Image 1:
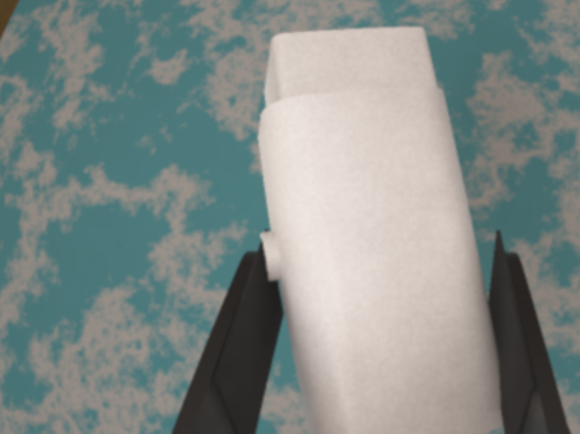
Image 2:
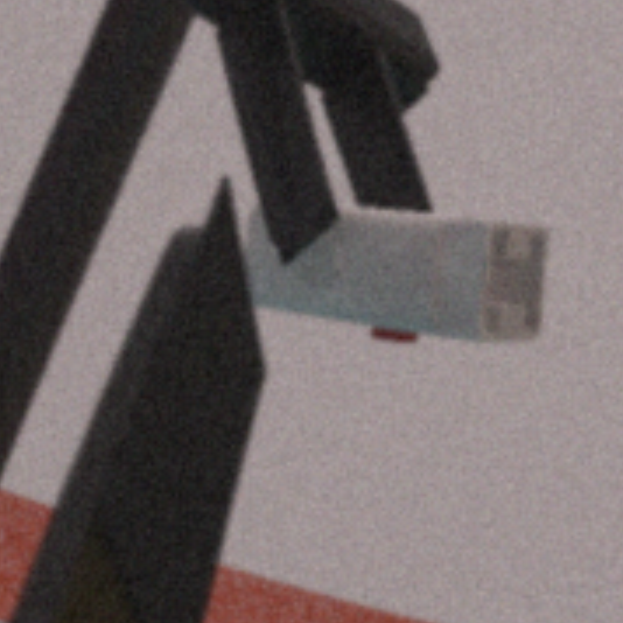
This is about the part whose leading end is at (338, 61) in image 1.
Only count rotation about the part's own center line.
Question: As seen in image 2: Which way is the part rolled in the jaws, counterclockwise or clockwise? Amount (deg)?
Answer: Counterclockwise, 17 degrees
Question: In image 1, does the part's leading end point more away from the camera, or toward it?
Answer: Away
